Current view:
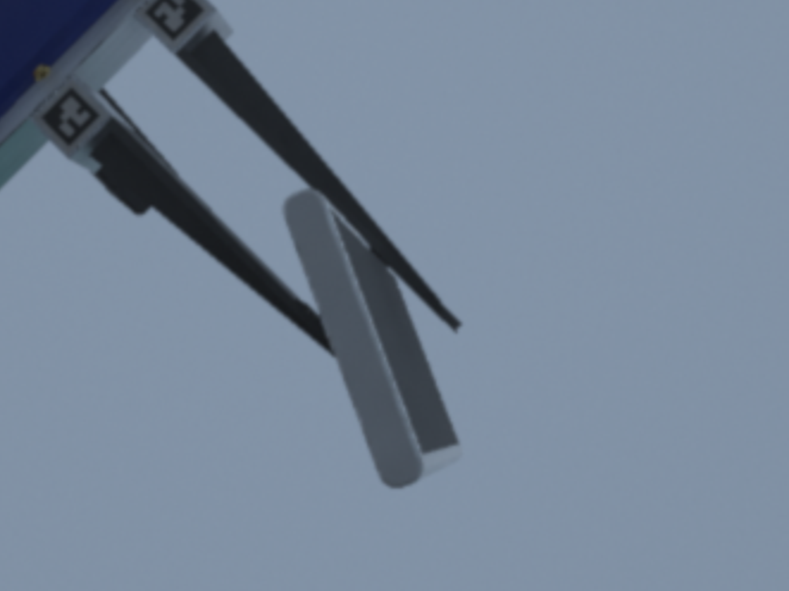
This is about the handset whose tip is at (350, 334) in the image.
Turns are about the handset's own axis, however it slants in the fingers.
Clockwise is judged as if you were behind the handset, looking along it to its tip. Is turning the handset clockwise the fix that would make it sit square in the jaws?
Yes
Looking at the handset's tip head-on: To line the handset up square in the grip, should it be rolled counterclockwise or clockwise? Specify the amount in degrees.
Counterclockwise, 24°
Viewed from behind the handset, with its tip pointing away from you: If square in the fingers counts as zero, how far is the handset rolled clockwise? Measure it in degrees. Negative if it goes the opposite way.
-24
